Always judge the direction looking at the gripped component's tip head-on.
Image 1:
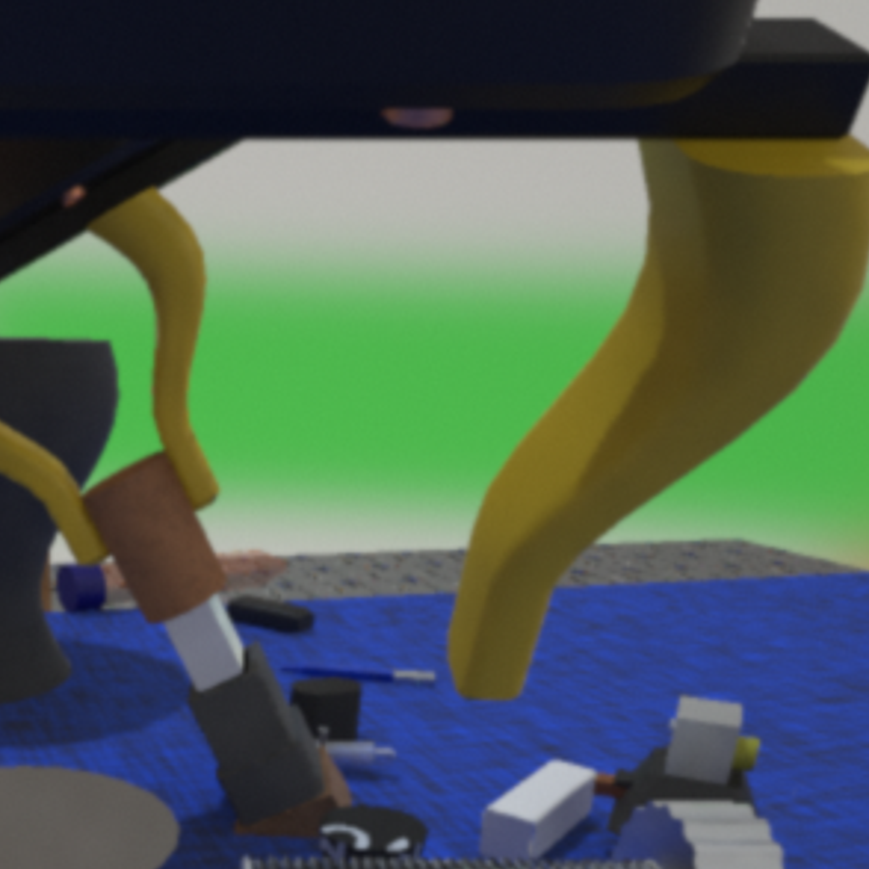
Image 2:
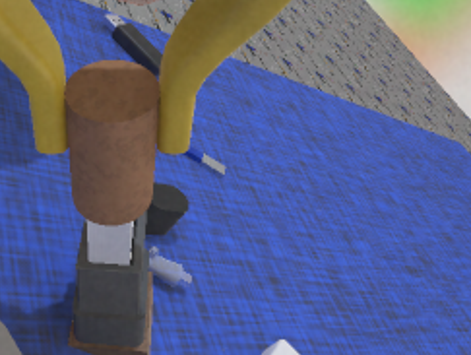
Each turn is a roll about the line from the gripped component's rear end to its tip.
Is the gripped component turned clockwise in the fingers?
no
